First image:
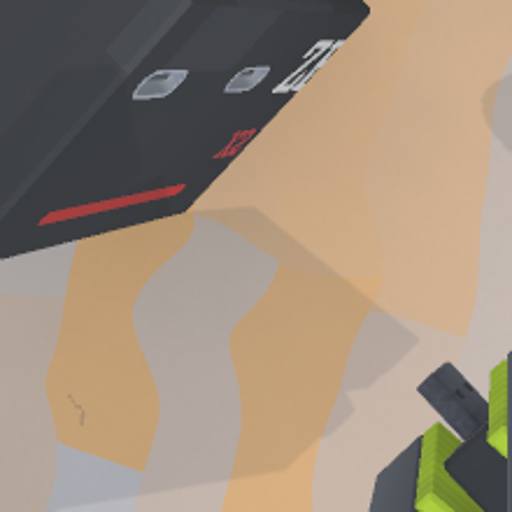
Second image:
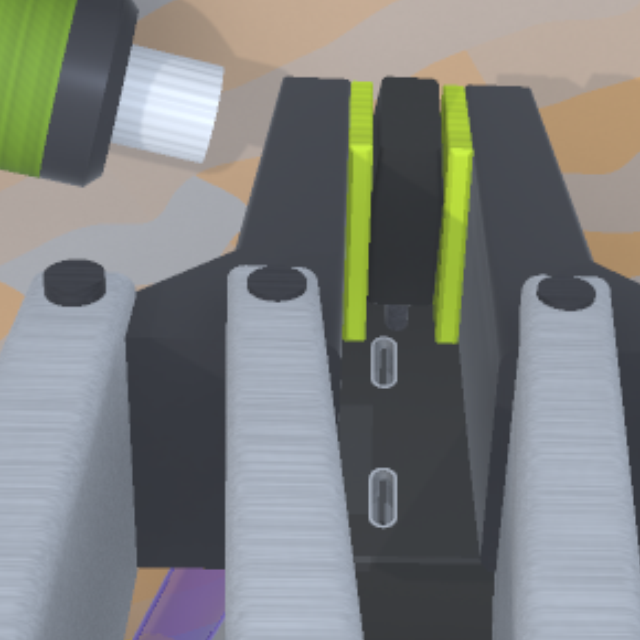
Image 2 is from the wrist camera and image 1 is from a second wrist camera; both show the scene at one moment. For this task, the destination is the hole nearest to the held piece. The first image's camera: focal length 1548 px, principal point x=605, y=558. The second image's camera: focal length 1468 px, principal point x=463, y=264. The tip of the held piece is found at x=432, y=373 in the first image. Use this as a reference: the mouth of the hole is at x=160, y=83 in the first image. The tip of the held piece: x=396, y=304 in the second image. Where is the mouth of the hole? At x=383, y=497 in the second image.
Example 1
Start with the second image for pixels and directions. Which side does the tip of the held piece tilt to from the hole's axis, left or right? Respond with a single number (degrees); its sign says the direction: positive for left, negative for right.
0
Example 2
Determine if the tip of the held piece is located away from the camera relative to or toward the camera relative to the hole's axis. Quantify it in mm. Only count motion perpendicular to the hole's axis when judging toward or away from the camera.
0 mm
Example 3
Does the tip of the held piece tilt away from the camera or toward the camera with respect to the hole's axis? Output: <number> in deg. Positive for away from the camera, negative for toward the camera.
0
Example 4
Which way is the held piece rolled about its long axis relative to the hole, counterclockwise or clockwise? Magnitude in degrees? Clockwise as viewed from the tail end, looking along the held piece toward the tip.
0°
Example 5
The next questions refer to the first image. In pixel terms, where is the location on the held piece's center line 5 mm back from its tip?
x=466, y=411
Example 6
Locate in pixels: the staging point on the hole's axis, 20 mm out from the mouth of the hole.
x=308, y=242
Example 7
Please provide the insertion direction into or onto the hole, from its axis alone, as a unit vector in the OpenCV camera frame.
[-0.68, -0.72, -0.14]
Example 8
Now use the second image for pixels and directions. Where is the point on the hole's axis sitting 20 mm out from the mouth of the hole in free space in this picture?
x=389, y=401
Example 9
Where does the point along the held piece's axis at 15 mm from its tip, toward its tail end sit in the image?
x=403, y=208
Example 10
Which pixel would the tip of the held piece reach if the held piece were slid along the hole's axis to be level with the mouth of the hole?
x=382, y=496
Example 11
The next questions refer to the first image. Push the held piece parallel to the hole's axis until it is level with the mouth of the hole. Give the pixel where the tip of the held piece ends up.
x=161, y=83
